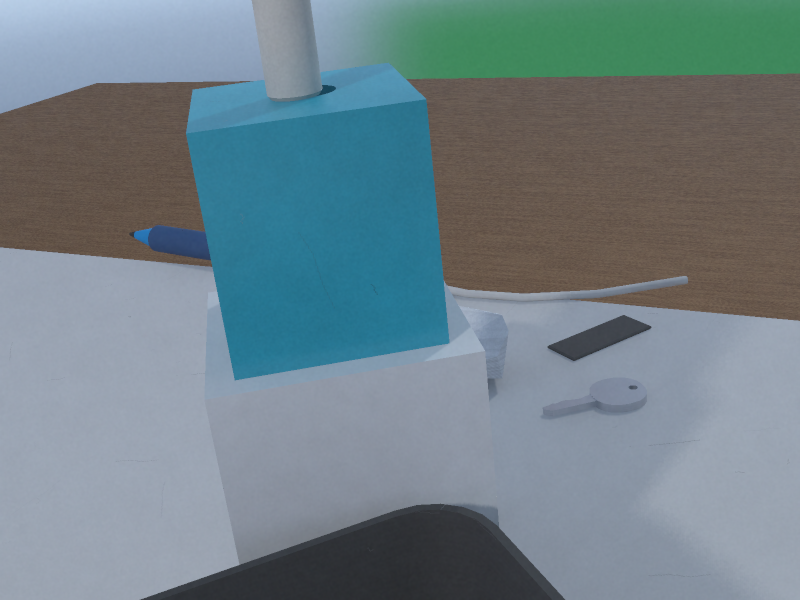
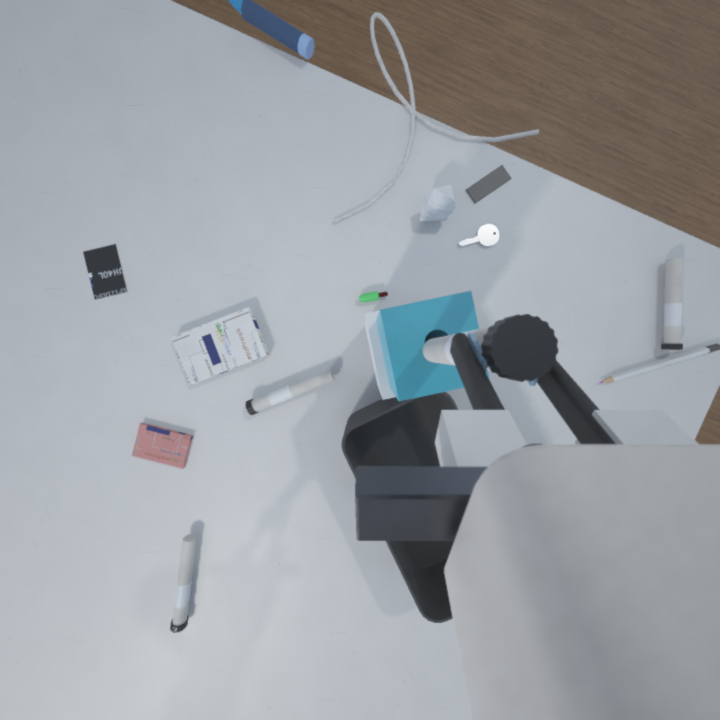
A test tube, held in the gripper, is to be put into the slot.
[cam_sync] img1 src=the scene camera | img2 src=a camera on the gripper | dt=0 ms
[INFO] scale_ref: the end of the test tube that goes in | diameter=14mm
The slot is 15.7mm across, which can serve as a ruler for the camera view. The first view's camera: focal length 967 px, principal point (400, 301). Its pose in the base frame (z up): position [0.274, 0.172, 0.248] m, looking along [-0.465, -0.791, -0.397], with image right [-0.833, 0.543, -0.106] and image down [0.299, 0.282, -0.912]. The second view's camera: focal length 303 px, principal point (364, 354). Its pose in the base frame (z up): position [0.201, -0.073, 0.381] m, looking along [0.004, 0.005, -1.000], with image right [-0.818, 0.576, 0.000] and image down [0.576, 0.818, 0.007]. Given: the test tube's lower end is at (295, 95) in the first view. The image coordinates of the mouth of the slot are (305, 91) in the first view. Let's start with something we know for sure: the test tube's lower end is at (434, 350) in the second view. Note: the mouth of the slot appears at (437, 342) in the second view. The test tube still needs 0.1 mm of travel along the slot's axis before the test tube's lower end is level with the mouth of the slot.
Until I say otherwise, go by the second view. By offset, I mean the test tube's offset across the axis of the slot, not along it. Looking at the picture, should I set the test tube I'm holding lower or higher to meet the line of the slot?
higher
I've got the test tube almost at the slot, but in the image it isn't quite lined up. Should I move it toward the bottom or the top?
top
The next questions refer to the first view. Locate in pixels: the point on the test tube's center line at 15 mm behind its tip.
(286, 34)
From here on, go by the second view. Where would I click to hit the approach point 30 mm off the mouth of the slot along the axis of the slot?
(452, 340)
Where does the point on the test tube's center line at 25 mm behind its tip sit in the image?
(445, 350)
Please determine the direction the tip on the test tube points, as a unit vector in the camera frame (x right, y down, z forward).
[0.00, -0.01, 1.00]
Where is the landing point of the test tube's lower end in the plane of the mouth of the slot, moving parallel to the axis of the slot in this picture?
(434, 350)
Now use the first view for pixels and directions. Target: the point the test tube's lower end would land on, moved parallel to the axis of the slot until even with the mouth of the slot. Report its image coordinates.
(295, 96)
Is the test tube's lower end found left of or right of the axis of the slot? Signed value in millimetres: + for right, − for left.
-3
